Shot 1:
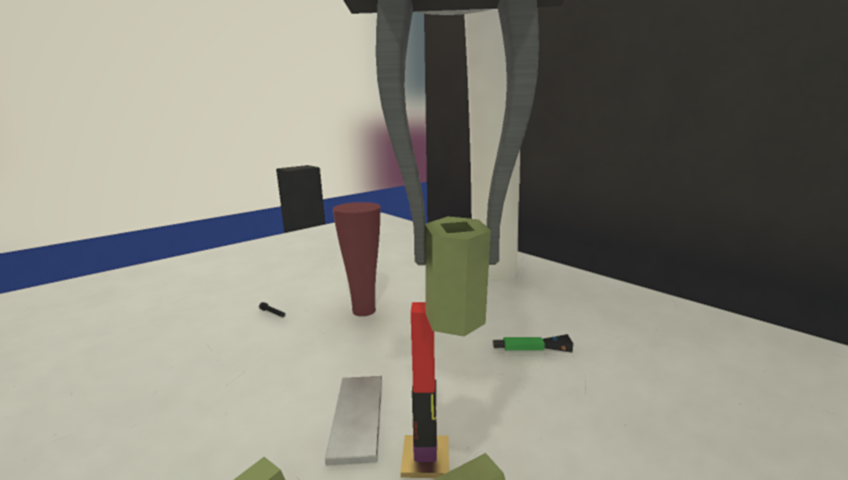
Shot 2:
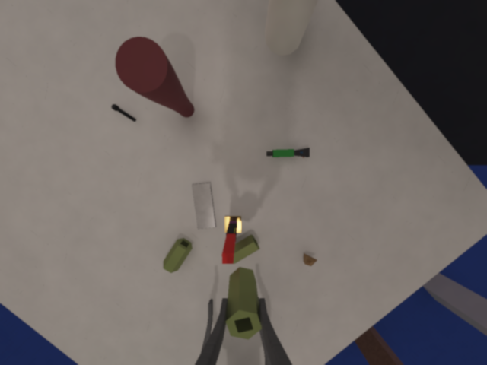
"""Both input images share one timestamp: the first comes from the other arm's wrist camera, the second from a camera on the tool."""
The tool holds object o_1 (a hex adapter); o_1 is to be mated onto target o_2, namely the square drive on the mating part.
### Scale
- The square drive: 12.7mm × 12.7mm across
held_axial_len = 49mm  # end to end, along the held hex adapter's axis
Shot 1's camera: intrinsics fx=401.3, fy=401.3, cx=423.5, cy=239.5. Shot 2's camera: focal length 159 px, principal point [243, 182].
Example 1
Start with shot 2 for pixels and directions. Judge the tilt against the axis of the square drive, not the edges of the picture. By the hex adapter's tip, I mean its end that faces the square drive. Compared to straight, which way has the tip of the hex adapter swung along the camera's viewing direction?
Toward the camera
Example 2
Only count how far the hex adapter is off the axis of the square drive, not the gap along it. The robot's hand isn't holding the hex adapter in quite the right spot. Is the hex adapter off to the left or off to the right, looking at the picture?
It's off to the right.
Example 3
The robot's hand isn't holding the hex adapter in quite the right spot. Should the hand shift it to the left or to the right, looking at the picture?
It should shift it to the left.
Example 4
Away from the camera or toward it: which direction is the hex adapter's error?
Away from the camera.
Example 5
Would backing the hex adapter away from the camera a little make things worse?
Yes
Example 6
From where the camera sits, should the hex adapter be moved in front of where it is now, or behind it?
in front
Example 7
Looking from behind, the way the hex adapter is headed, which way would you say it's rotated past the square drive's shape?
Counterclockwise.
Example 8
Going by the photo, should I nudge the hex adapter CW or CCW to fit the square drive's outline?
Nudge it 14.7° CW.
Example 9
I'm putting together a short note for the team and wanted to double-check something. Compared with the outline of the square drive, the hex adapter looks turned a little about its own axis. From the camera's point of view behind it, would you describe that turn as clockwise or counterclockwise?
Counterclockwise
